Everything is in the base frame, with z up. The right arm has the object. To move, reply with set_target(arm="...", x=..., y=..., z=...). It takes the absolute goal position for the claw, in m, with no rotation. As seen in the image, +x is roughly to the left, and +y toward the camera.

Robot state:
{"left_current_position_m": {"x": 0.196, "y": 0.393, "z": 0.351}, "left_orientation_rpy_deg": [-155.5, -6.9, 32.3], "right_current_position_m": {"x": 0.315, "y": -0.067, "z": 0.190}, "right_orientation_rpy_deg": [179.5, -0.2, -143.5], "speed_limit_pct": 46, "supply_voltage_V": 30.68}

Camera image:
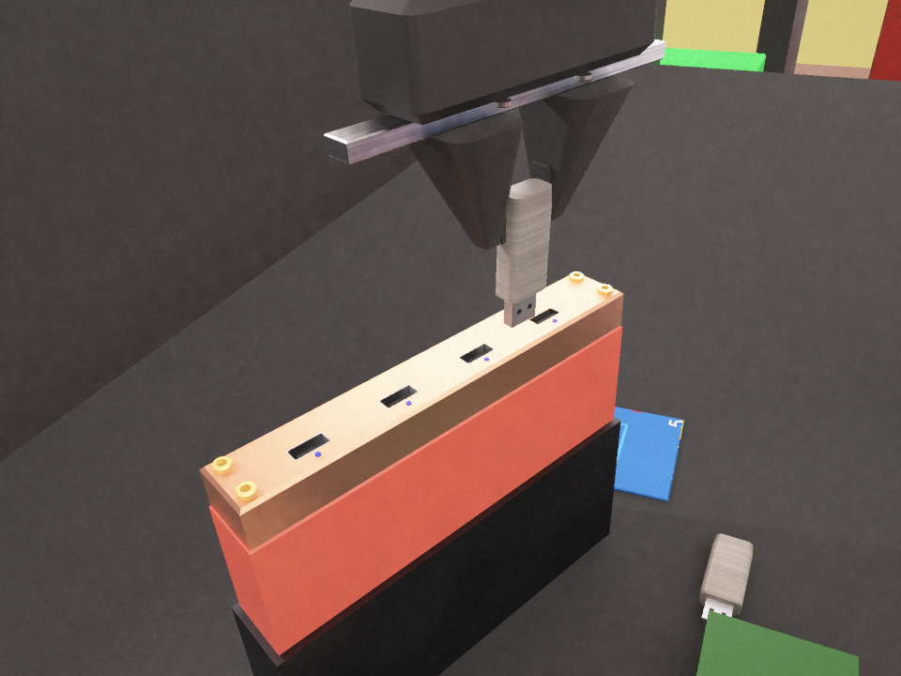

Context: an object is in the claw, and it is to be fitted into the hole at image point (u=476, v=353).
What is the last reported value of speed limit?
46%

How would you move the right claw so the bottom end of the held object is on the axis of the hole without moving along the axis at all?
set_target(arm="right", x=0.331, y=-0.066, z=0.190)

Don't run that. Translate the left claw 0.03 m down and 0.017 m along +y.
set_target(arm="left", x=0.196, y=0.410, z=0.321)
